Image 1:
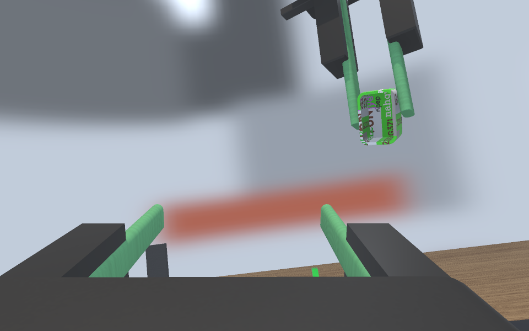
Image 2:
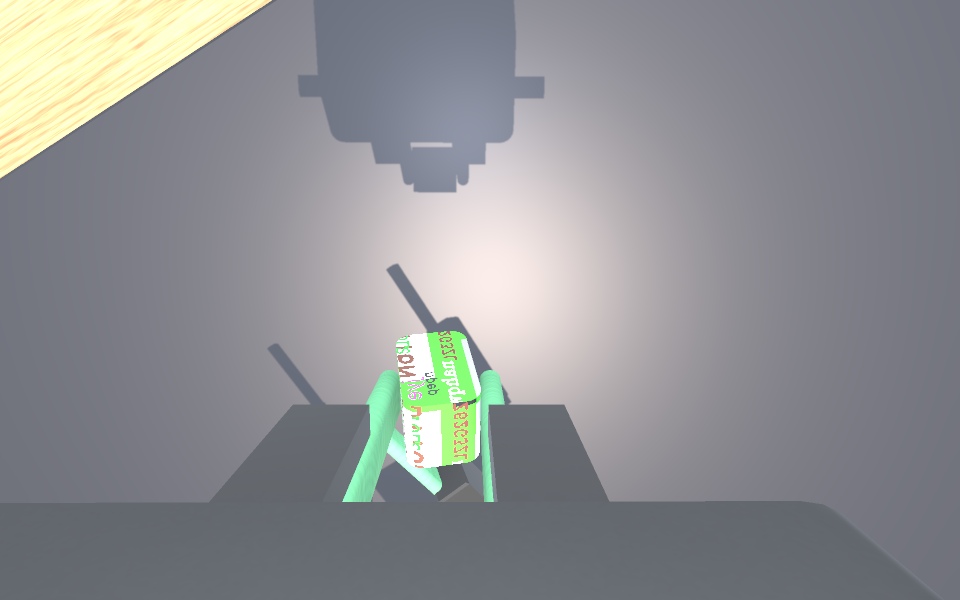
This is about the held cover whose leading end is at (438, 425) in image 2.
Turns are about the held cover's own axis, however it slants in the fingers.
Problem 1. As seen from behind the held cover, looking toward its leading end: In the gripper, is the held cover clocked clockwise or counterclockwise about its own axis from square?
Counterclockwise
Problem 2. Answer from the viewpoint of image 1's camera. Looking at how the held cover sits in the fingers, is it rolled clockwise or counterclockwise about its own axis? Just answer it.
Clockwise
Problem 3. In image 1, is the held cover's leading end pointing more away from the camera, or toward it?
Toward
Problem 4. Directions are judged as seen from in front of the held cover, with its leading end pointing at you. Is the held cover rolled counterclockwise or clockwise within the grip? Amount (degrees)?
10.0° clockwise
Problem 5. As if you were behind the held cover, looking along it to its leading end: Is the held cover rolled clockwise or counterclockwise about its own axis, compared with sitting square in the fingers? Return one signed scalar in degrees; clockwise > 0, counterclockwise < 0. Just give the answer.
-10.0
